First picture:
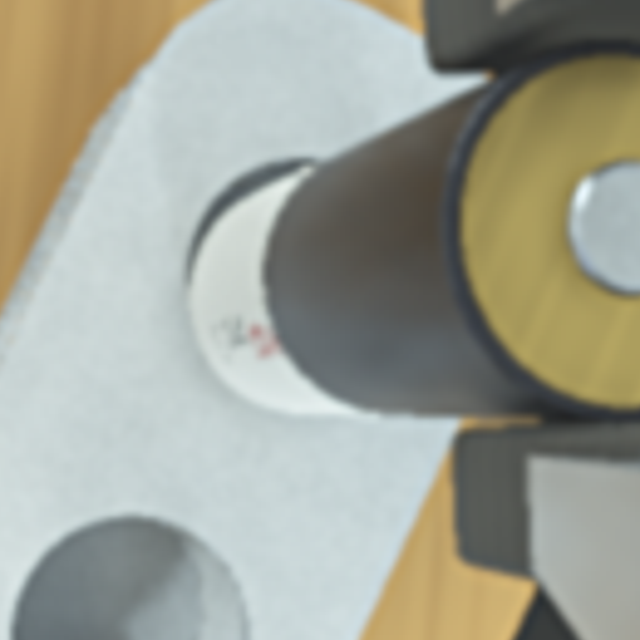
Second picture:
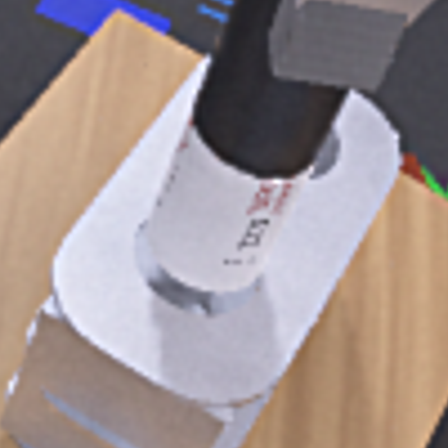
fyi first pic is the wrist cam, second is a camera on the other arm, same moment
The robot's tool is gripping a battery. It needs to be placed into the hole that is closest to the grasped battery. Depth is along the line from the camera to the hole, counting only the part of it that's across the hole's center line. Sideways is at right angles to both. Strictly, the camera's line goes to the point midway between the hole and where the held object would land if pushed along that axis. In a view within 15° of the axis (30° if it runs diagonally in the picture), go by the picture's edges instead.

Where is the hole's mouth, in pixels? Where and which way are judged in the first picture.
(303, 275)

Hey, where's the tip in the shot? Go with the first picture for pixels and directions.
(301, 298)

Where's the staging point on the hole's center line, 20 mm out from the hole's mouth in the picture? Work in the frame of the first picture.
(364, 258)

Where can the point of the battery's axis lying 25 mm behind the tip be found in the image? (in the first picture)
(381, 281)

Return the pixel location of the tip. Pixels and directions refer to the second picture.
(205, 242)

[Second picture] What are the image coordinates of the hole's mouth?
(197, 260)

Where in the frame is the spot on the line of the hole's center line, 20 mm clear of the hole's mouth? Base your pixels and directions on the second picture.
(232, 182)

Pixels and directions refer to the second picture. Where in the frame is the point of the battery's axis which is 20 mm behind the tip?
(240, 163)

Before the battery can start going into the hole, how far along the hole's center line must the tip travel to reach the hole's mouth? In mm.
2.1 mm

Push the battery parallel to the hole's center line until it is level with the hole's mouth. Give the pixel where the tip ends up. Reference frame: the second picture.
(202, 250)

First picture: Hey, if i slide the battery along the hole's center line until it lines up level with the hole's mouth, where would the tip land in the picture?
(295, 299)

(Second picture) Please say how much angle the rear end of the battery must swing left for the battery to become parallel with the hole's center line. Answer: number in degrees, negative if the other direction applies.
0

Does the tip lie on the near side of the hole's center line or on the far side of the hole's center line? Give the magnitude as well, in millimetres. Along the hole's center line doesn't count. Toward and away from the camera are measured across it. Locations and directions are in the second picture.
2.4 mm to the far side
